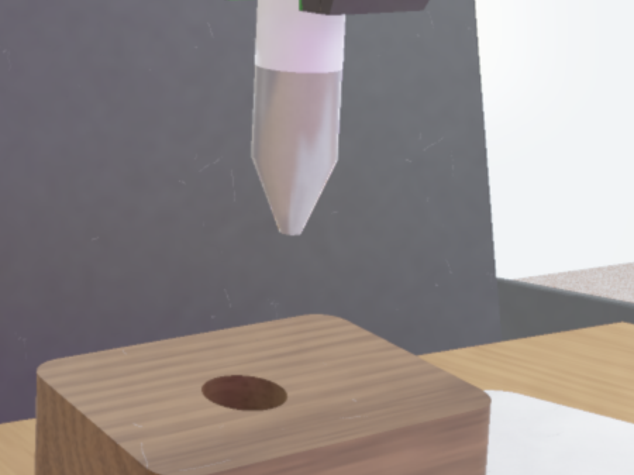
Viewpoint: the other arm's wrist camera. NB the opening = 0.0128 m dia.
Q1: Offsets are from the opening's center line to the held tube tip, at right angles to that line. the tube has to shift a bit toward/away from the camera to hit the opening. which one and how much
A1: away, 5 mm
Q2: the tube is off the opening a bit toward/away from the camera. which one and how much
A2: toward, 5 mm
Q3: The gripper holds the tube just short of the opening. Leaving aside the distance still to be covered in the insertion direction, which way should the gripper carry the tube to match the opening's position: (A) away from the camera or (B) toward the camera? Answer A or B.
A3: A
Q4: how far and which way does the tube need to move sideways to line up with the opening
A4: 5 mm left
